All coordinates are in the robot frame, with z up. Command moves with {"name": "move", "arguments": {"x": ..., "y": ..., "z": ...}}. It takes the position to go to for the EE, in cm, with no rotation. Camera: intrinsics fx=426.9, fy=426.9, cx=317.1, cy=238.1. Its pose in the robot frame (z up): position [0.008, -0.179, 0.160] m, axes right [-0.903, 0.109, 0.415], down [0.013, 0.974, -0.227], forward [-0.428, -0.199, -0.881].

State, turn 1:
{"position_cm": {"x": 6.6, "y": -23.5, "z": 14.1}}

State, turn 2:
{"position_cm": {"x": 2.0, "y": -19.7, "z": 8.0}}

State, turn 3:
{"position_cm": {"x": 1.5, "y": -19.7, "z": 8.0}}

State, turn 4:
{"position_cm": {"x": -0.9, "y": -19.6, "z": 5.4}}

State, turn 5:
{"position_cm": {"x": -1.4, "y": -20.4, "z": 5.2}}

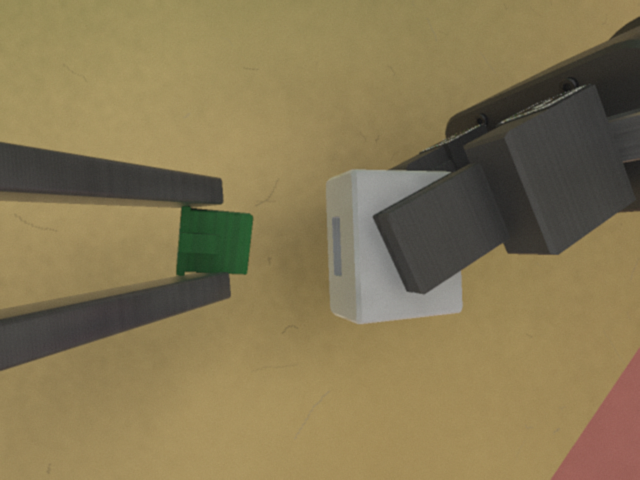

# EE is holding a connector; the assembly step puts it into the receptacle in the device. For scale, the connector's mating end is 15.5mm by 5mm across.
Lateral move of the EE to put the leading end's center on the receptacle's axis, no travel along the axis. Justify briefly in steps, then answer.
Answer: Now at {"x": -1.4, "y": -20.4, "z": 5.2}
Move by {"x": 0.0, "y": 0.3, "z": 0.5}
x: -1.4 + 0.0 = -1.4
y: -20.4 + 0.3 = -20.1
z: 5.2 + 0.5 = 5.7
Answer: {"name": "move", "arguments": {"x": -1.4, "y": -20.1, "z": 5.7}}
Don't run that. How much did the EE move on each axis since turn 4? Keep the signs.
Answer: {"x": -0.5, "y": -0.8, "z": -0.2}
